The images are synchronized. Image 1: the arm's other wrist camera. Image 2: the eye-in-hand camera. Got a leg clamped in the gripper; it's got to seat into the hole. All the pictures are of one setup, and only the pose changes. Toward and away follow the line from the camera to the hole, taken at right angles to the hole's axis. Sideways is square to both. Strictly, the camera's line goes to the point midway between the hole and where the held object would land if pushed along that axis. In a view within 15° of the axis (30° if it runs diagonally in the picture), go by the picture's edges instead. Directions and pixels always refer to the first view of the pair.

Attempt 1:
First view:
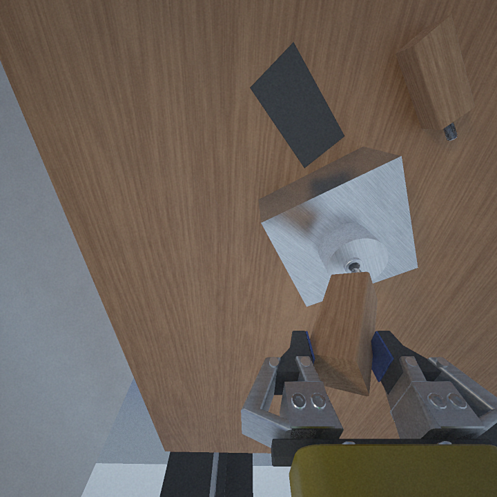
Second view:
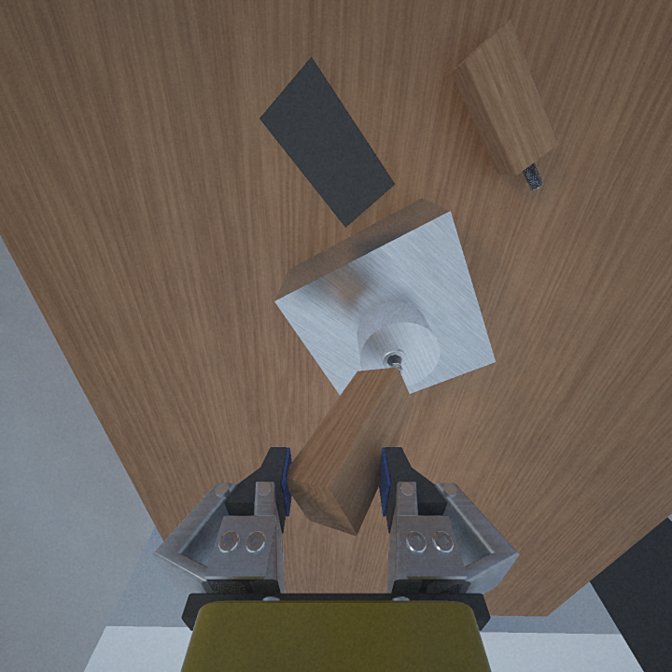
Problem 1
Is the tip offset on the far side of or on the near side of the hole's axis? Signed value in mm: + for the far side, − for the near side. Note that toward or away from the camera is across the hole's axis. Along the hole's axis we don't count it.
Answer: 3
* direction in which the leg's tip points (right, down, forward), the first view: [0.48, -0.49, 0.72]

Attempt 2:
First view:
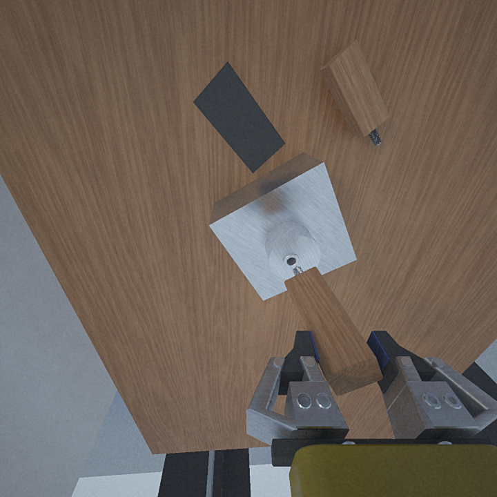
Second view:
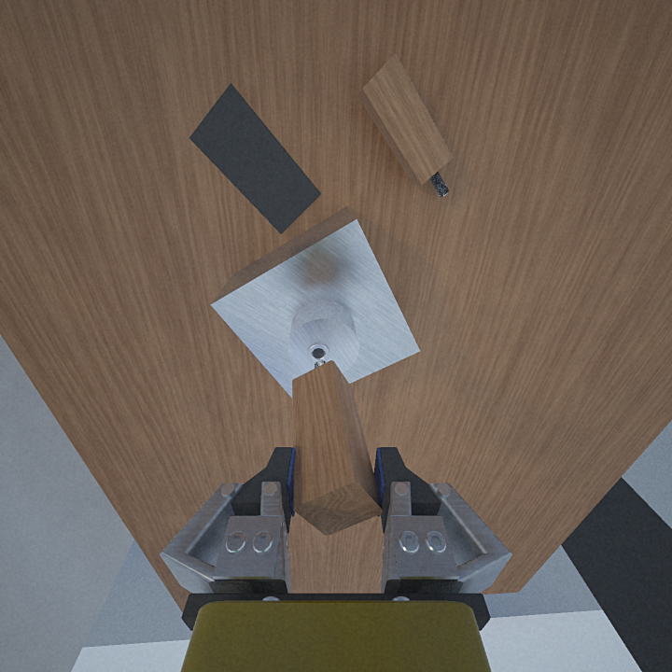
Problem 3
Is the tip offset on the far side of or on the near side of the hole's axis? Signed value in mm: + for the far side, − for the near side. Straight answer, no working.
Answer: -1
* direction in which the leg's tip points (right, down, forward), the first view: [-0.13, -0.51, 0.85]

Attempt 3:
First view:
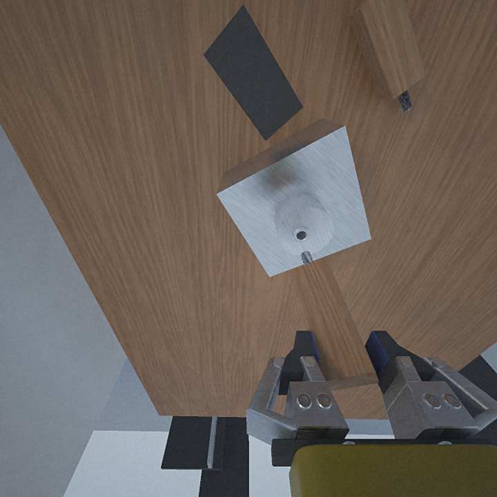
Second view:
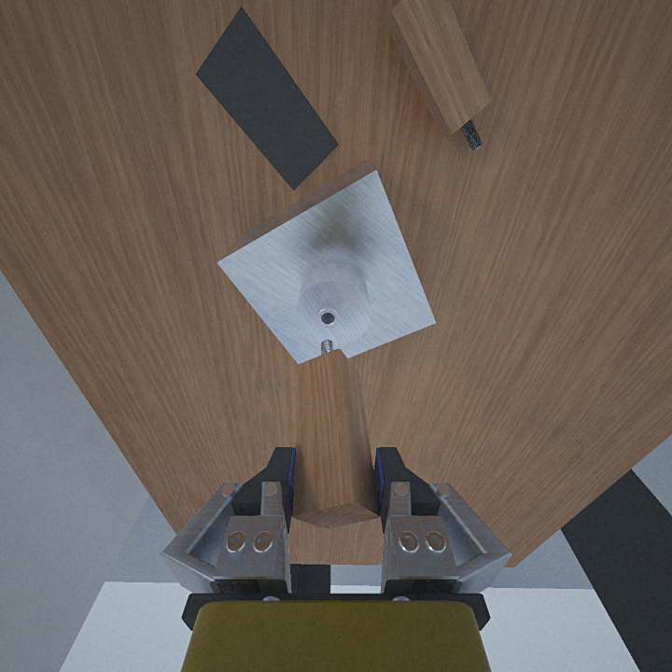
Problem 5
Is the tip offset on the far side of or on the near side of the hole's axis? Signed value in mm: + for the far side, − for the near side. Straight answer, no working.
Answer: 5
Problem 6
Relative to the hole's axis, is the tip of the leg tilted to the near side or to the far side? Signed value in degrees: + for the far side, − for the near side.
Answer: -10
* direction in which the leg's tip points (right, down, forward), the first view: [-0.07, -0.70, 0.71]
